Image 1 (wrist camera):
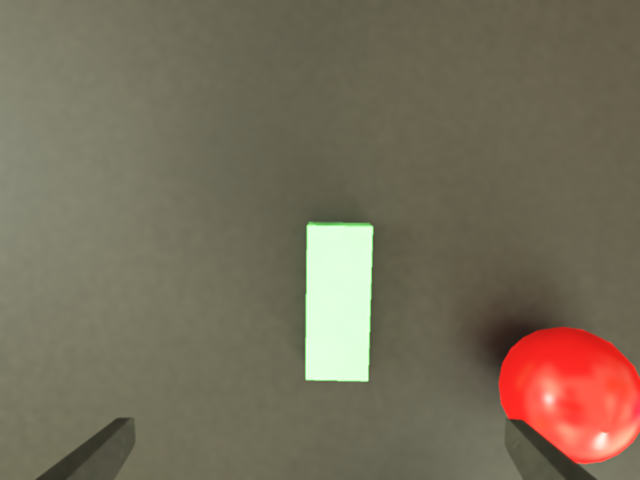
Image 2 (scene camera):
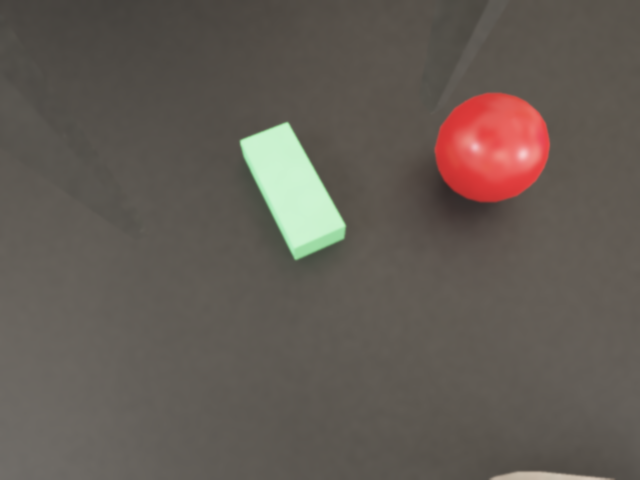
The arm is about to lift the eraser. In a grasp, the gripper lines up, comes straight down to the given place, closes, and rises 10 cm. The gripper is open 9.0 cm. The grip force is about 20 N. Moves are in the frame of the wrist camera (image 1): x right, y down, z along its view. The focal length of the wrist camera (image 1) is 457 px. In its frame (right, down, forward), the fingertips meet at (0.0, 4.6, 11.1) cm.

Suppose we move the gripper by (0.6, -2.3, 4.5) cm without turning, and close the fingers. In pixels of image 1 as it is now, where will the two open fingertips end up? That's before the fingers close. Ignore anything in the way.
(206, 307) and (470, 307)

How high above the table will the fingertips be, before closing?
0.7 cm

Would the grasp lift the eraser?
Yes.
